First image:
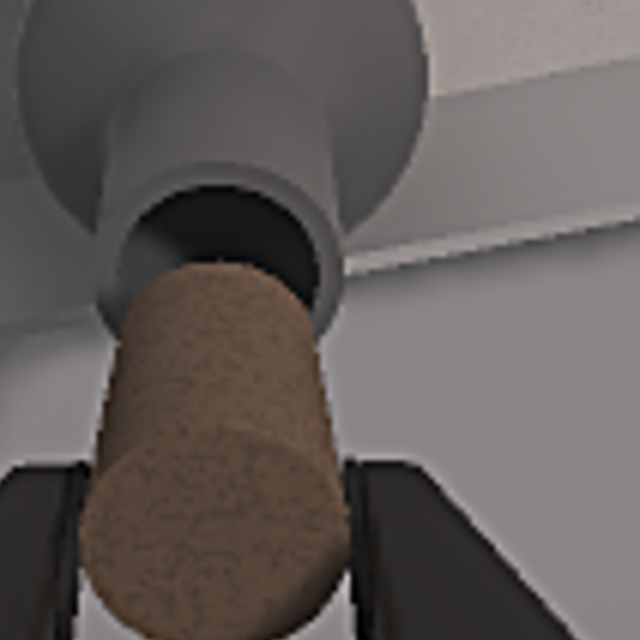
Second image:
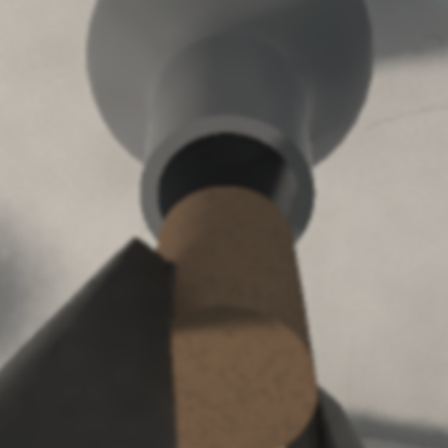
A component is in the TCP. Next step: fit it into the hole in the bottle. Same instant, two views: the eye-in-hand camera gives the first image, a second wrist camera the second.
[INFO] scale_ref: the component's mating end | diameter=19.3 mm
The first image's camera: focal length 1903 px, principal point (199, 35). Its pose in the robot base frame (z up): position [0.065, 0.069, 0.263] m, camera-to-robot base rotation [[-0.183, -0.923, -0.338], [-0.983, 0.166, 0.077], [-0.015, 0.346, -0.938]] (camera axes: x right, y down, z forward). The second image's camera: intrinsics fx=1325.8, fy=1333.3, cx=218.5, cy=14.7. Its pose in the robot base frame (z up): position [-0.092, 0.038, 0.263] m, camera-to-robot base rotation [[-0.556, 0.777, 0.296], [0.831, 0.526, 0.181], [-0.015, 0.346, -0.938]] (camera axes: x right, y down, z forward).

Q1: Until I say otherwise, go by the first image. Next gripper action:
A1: It's lined up and straight, so slide it straight in.
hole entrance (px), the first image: (217, 276)
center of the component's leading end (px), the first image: (216, 349)
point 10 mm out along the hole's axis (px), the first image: (217, 326)
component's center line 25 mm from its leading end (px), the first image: (214, 510)
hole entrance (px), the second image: (227, 196)
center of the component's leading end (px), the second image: (226, 248)
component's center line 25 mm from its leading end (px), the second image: (224, 363)
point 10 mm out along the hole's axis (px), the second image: (226, 232)
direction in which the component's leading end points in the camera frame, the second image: [0.01, -0.35, 0.94]
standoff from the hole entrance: 14.2 mm
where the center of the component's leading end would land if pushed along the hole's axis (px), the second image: (227, 196)
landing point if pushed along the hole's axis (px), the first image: (217, 276)
